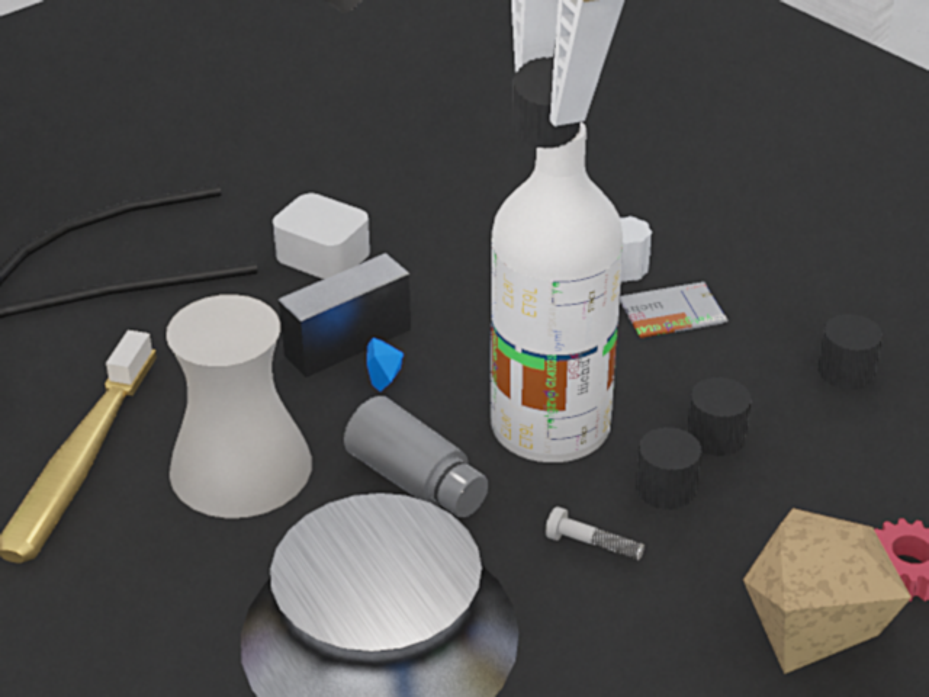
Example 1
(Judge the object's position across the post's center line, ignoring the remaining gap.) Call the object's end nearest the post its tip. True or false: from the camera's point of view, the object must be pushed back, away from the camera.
True

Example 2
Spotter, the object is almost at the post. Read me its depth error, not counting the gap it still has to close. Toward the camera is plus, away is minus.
+2 mm

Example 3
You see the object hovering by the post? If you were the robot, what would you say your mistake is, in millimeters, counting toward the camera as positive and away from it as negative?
+2 mm

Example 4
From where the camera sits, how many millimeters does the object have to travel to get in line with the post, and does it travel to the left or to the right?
5 mm, to the right

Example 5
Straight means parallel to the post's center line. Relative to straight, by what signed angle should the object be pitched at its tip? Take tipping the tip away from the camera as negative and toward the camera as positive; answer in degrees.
+14°
